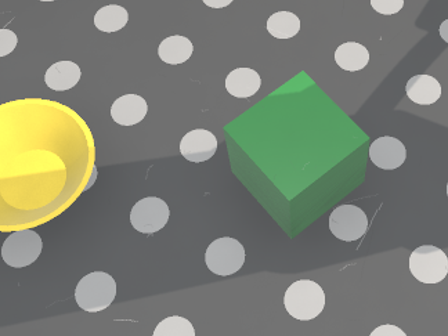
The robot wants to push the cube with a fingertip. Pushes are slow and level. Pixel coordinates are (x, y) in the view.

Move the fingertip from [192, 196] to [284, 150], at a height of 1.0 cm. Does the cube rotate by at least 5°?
Yes.
